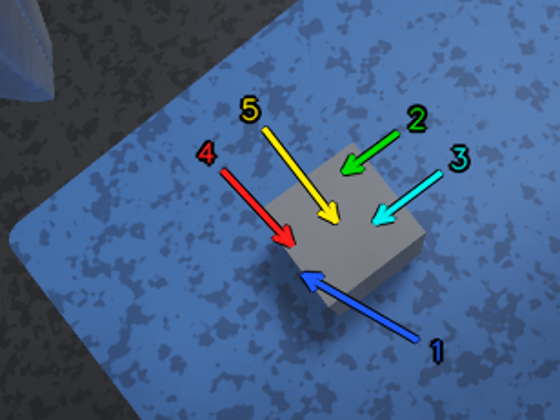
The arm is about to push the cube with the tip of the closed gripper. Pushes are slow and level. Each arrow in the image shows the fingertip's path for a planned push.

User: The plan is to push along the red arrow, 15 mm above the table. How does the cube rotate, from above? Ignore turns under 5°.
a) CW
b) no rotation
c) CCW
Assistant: c
